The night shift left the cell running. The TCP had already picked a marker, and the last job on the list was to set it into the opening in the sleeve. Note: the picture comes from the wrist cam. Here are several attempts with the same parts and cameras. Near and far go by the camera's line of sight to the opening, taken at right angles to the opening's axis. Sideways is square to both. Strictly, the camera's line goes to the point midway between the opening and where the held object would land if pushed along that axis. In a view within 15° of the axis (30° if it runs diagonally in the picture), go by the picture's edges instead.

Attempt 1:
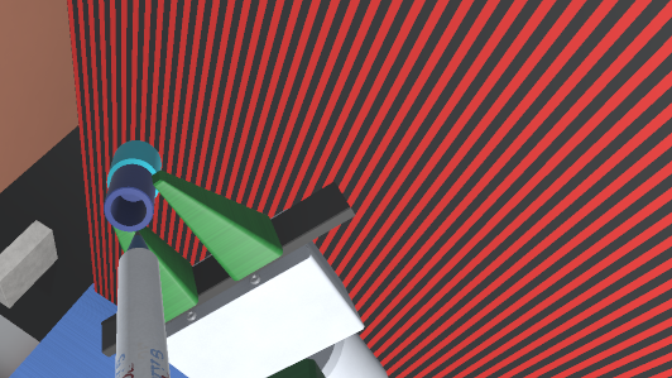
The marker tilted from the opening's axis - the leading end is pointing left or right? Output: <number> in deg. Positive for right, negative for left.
-5
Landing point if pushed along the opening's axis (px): [141, 204]

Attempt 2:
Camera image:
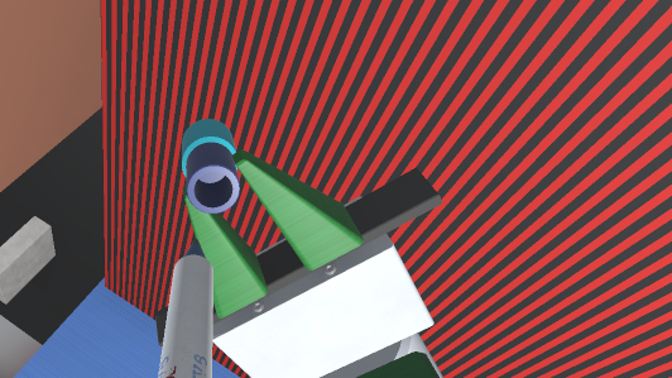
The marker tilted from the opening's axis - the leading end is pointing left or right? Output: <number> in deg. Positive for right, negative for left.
3
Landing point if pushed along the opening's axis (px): [195, 222]

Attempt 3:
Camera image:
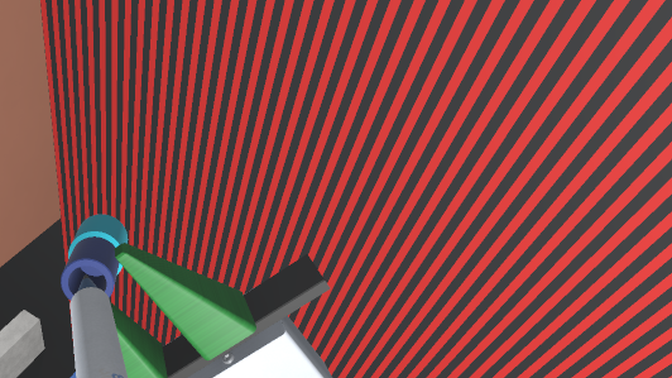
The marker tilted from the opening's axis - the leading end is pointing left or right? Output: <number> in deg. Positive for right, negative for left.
-11
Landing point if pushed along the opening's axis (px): [86, 275]

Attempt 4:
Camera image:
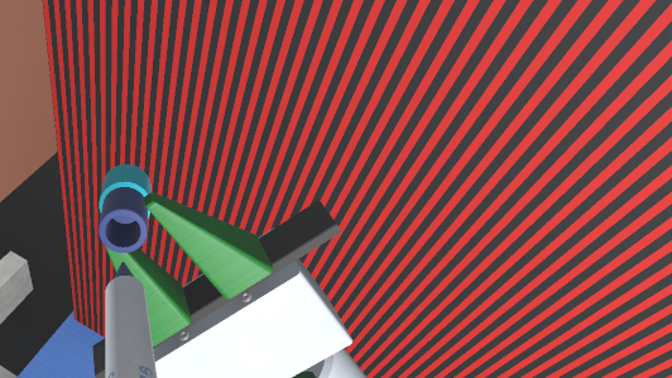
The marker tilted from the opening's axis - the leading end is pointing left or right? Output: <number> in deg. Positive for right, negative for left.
-4
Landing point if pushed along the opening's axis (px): [125, 236]

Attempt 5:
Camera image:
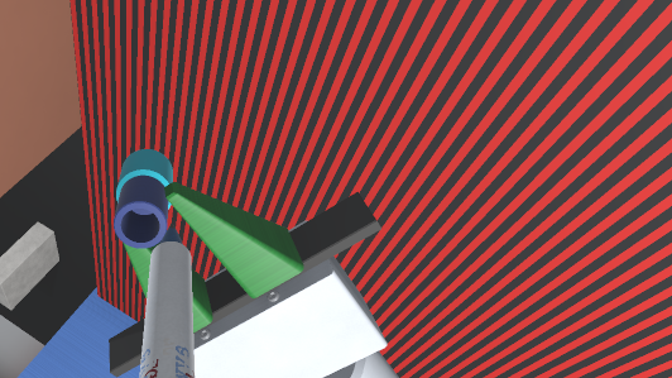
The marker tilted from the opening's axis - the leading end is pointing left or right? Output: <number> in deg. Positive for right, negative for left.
0
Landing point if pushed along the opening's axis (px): [172, 217]

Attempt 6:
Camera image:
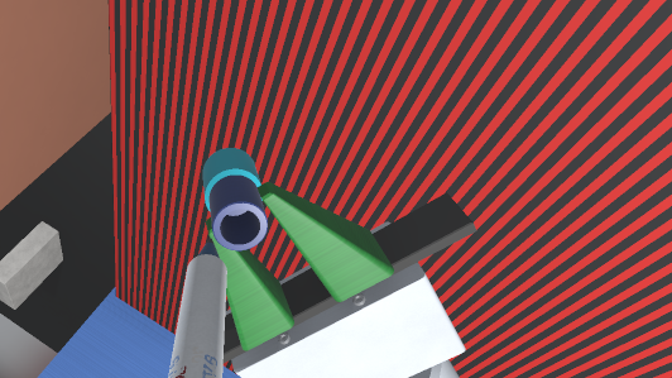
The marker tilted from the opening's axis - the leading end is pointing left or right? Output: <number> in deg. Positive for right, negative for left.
5
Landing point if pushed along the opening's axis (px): [210, 239]
